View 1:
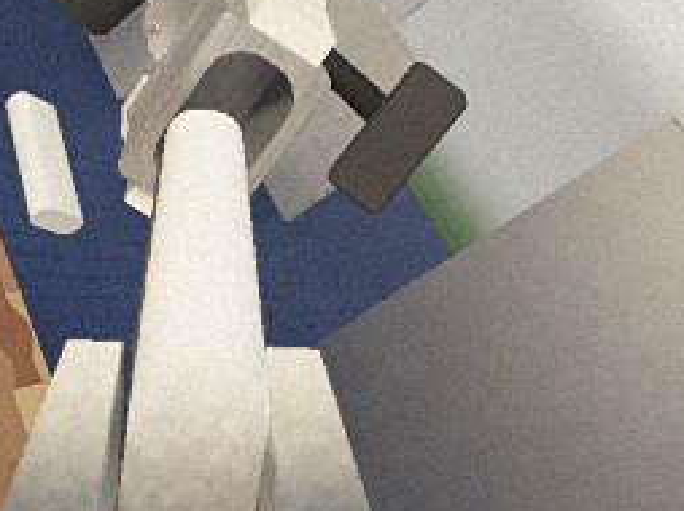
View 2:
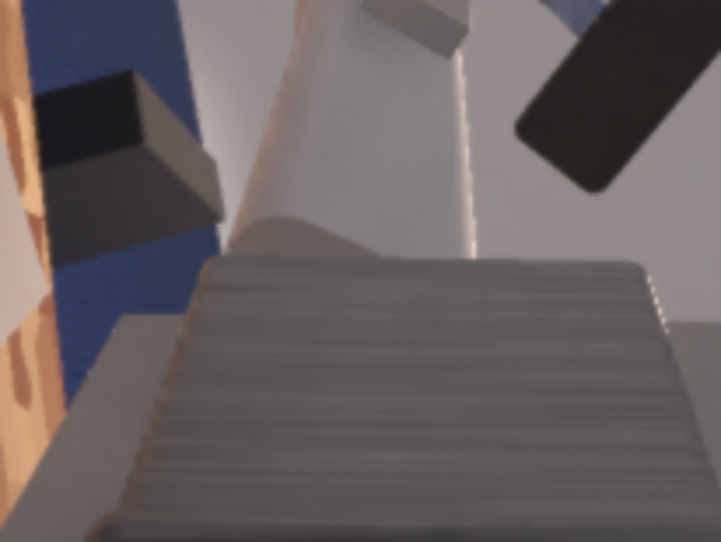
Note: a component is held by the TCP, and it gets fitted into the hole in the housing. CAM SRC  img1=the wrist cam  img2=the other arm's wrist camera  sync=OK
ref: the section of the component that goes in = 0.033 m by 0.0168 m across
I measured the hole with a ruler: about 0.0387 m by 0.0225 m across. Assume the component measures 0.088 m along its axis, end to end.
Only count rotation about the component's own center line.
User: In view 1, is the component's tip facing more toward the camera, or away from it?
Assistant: away

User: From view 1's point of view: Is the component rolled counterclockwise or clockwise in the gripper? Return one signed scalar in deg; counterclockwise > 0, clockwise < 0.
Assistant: -4
